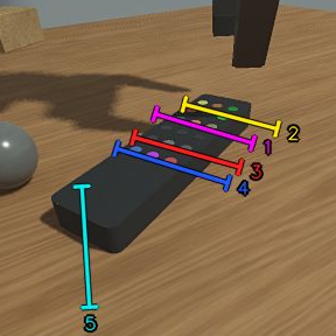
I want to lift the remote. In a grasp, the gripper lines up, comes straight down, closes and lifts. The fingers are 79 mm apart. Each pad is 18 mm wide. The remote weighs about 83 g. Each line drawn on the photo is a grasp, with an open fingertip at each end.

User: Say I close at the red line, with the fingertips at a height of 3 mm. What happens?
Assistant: It's held firmly, and lifts cleanly.
